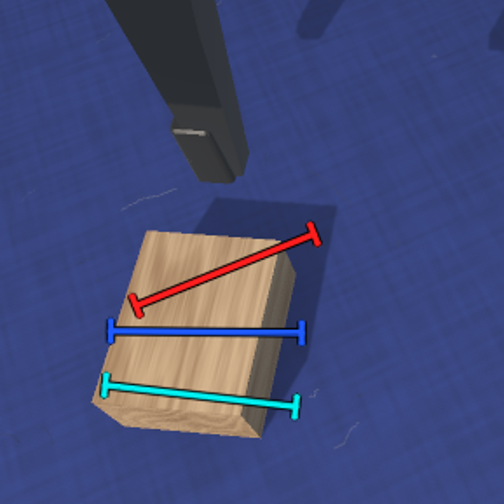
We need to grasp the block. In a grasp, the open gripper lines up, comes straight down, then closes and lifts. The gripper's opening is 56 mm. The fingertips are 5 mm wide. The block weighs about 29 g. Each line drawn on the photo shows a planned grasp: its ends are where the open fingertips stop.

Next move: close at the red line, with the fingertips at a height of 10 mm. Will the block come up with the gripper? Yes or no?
No
